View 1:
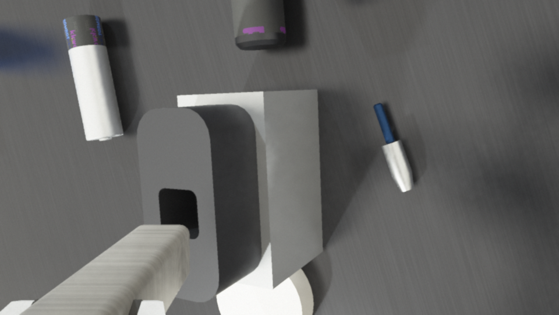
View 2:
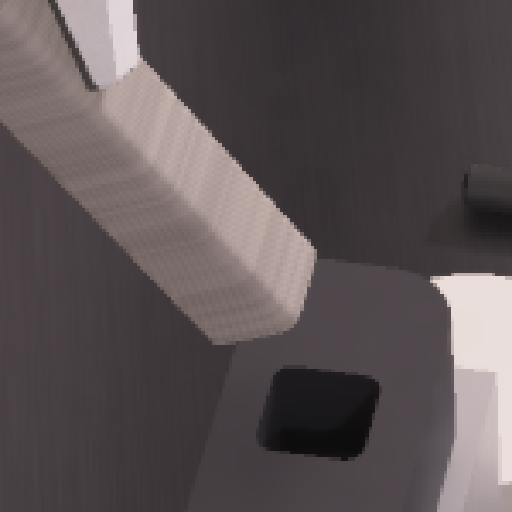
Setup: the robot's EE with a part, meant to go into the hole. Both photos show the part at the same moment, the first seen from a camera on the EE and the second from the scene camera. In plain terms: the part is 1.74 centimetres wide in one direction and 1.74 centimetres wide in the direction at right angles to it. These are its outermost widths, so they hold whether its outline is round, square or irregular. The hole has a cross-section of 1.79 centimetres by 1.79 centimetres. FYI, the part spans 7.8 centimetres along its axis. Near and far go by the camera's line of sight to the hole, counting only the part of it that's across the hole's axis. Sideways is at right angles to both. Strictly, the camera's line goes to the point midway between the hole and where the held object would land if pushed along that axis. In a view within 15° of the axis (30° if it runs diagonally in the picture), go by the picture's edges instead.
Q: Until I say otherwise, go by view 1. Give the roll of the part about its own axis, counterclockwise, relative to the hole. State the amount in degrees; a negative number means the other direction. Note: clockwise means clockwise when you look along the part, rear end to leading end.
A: -1.7
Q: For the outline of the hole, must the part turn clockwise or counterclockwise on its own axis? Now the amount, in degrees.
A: 1.7° counterclockwise
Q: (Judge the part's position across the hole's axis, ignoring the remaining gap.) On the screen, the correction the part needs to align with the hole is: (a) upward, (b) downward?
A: (a) upward
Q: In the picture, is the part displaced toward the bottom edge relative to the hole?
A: Yes
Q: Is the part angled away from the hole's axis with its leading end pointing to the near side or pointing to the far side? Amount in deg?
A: 28.5° to the far side
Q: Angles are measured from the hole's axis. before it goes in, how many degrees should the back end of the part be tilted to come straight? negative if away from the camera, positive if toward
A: -28.5°
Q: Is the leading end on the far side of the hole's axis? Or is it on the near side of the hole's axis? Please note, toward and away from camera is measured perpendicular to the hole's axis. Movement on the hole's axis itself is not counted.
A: near side
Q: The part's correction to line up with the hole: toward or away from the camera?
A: Away
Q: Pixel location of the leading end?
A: (162, 252)
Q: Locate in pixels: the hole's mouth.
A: (178, 213)
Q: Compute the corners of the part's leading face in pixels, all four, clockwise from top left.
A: (134, 224), (189, 224), (190, 278), (135, 278)
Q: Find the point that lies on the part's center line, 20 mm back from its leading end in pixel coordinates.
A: (144, 271)
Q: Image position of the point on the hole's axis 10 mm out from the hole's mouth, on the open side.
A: (158, 220)
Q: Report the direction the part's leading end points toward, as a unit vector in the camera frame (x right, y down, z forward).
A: [0.00, -0.07, 1.00]
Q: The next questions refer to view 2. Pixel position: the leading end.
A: (263, 295)
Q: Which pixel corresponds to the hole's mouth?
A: (318, 412)
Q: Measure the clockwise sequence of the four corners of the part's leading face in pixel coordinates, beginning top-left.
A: (231, 261), (320, 242), (296, 329), (206, 347)
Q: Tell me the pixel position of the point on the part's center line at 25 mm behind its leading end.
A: (175, 200)
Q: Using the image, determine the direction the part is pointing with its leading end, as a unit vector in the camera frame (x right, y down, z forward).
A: [0.47, 0.57, 0.67]
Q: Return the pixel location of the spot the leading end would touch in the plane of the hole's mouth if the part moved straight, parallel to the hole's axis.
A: (271, 372)
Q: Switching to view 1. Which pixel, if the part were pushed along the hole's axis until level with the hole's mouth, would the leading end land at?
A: (200, 234)
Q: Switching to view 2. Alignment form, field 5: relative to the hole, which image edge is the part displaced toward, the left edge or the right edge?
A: Left edge
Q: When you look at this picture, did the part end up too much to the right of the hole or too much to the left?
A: left
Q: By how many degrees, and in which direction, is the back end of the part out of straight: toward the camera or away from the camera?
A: 5.2°, away from the camera
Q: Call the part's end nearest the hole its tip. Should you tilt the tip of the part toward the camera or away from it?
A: away
